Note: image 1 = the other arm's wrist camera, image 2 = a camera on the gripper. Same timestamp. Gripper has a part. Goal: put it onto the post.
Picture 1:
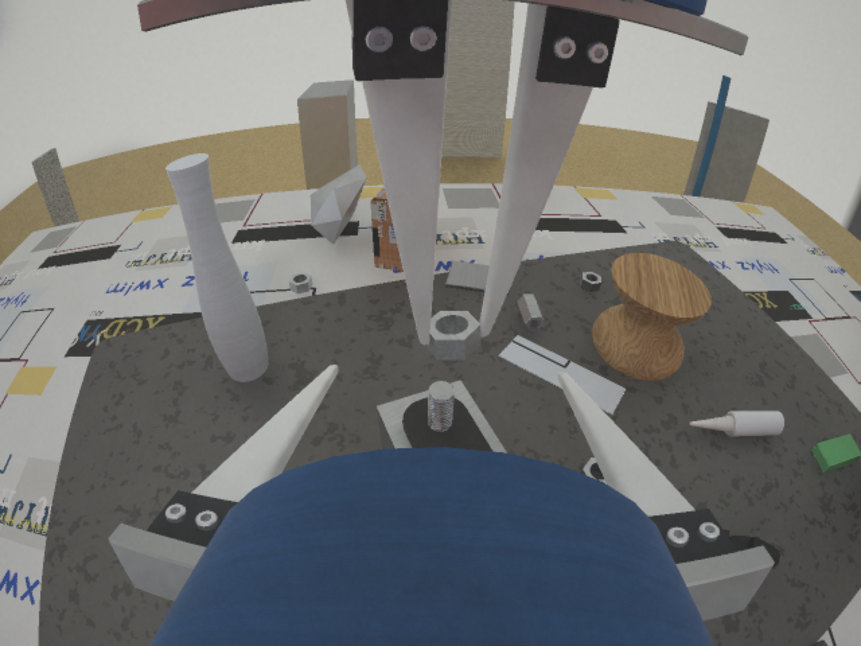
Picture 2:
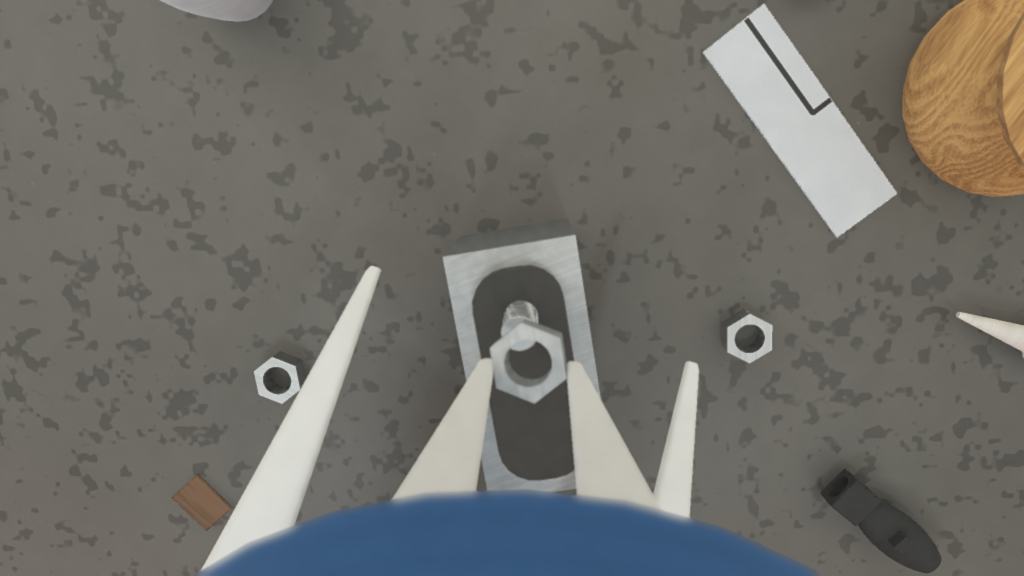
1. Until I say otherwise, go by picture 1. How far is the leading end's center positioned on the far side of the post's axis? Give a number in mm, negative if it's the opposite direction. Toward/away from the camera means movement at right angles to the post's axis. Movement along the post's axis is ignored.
1

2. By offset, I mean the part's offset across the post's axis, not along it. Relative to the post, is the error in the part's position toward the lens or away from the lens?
Away from the lens
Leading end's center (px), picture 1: (453, 345)
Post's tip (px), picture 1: (441, 390)
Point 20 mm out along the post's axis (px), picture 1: (443, 351)
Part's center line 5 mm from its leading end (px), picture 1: (452, 333)
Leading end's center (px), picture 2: (531, 356)
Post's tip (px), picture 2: (519, 333)
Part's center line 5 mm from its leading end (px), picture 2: (529, 360)
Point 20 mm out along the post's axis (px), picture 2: (517, 355)
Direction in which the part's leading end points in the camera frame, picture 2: [0.12, -0.07, 0.99]
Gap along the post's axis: 22 mm
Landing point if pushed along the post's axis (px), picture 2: (531, 333)
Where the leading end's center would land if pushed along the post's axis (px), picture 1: (450, 388)

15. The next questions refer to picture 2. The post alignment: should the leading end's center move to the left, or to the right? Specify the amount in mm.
Left, 3 mm

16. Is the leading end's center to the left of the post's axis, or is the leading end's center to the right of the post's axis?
Right
